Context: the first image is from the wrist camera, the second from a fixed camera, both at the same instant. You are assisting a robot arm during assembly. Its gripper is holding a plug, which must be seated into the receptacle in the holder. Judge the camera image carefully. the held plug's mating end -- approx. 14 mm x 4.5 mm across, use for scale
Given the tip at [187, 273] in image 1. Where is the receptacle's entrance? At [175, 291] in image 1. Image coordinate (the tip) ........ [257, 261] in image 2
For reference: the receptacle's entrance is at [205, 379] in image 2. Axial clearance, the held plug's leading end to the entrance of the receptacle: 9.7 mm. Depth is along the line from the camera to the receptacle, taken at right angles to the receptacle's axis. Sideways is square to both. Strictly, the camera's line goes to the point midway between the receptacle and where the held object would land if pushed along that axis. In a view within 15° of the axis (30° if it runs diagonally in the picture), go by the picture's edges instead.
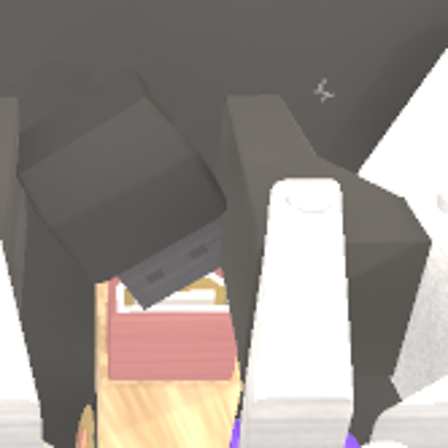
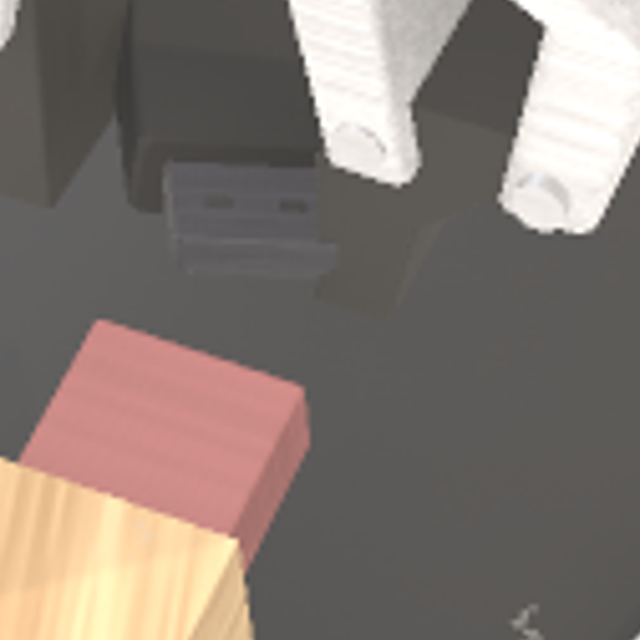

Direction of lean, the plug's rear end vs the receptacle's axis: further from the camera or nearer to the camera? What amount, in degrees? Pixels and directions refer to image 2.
18° further
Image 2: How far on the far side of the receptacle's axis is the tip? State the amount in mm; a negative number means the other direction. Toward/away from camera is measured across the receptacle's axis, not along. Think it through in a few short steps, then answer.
Image 2: tip at [257, 261], receptacle at [205, 379]
Image 1: tip at [187, 273], receptacle at [175, 291]
Let g be the gap along the axis, d the offset away from image 2's camera, and s the offset to the right in image 2
s ≈ -0.7 mm
In image 2 it looks 10.6 mm out along the axis: 0.88 g - 0.47 d = 10.6
In image 1 it looks 2.4 mm out along the axis: 0.6 g + 0.71 d + 0.38 s = 2.4
Solving: g = 9.7 mm, d = -4.4 mm
So: -4.4
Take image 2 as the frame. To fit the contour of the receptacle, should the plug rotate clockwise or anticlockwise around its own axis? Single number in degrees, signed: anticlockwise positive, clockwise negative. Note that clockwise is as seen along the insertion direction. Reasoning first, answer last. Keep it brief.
Across its tip, its midline runs from [173, 257] to [340, 264]
Matched to the receptacle, that would run from [172, 269] to [342, 252]
So it's rolled about 12° anticlockwise
So: -12
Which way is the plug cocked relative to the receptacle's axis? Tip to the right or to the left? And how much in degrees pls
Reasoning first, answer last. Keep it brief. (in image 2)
Tip at [257, 261]
20 mm back along its center line: [232, 89]
If it were straight, that would be at [352, 82]
The difference has a component of 103.2 px to the left
At about 11.79 px/mm, that's 103.2 / 11.79 = 8.8 mm
Its rear end leans asin(8.8 / 20) = 26° that way, so its tip points to the right
So: 26° right
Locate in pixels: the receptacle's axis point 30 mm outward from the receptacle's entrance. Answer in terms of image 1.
[191, 137]
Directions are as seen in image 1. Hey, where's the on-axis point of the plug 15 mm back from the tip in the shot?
[131, 197]
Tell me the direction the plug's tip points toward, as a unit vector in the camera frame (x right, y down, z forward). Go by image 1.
[0.51, 0.69, 0.51]
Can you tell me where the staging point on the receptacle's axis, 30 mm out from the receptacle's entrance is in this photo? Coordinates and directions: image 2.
[347, 109]
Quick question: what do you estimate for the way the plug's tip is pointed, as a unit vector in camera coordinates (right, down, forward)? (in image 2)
[0.16, 0.80, -0.58]
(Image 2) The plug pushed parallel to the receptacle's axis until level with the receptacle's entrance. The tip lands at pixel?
[209, 352]
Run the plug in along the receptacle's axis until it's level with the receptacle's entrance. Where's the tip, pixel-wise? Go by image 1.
[182, 317]
